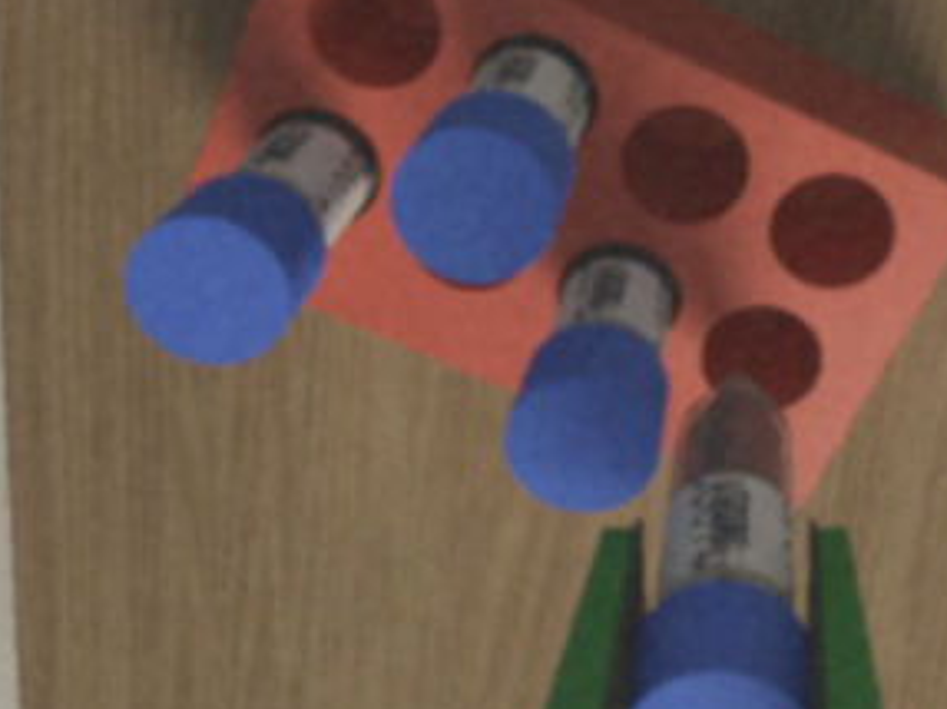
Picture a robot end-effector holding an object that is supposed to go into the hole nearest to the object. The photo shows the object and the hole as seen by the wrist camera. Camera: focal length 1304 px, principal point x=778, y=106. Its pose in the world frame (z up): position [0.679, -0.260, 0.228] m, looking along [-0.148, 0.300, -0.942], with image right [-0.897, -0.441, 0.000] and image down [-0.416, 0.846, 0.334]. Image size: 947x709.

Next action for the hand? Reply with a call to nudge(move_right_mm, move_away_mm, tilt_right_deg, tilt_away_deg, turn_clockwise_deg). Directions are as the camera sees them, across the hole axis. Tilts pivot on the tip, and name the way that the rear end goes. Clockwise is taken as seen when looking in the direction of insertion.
nudge(3.4, -2.1, 0, 0, 0)

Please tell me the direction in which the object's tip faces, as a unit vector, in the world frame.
[0.00, 0.00, -1.00]

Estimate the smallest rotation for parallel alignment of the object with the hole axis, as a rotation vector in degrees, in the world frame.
[0, 0, 0]

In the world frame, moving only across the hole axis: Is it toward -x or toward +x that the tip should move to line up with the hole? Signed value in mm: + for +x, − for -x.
-2.3

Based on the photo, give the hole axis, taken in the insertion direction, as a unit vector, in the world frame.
[0.00, 0.00, -1.00]

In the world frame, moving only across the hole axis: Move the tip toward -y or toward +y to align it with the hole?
-y

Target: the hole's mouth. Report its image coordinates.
x=761, y=359

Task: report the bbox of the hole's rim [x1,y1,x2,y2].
[699, 304, 823, 413]

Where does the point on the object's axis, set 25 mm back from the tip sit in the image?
x=732, y=486

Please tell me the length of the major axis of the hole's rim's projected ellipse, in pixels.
124

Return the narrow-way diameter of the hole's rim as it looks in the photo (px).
108

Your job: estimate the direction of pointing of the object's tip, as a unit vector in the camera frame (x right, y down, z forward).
[0.00, -0.33, 0.94]

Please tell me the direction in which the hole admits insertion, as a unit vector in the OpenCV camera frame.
[0.00, -0.33, 0.94]

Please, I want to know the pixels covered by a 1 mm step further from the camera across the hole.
5.8

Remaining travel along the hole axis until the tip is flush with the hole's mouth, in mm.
3.7 mm
